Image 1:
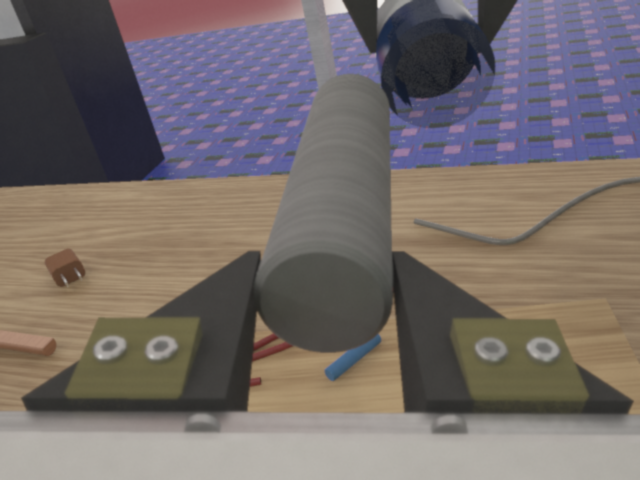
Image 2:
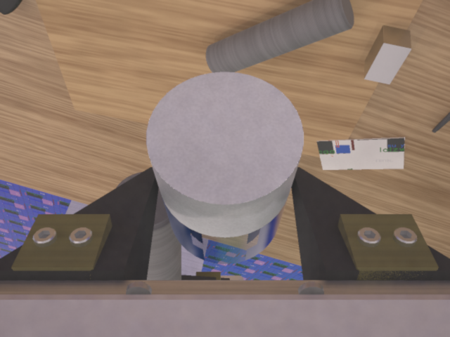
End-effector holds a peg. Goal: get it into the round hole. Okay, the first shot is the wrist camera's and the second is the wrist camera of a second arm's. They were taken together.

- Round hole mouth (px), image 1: [437, 76]
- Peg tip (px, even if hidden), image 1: [350, 111]
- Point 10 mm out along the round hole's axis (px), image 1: [441, 86]
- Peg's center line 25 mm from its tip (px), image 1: [346, 136]
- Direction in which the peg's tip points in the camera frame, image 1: [0.09, -0.52, 0.85]
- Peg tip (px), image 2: [146, 198]
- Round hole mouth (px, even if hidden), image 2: [224, 209]
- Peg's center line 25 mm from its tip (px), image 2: [150, 224]
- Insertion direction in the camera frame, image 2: [0.00, -0.47, -0.88]
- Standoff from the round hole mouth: 10.3 mm
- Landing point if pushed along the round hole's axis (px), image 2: [141, 187]
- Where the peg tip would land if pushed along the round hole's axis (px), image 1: [349, 99]

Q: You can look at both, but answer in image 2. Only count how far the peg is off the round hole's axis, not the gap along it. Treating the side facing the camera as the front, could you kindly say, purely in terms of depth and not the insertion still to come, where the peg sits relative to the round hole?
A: Behind it

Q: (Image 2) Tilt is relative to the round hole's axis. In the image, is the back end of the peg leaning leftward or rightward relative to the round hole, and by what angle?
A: Leftward, 6°

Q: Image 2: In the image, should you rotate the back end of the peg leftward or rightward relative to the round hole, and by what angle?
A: Rightward, 6°

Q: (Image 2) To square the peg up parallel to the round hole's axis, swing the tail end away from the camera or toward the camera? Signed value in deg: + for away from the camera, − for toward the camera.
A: 4

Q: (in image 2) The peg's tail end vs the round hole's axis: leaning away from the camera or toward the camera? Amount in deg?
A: 4° toward

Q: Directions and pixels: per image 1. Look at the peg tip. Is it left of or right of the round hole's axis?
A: Left

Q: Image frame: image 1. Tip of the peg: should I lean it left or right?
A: Left.

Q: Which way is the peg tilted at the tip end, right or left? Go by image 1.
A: Right
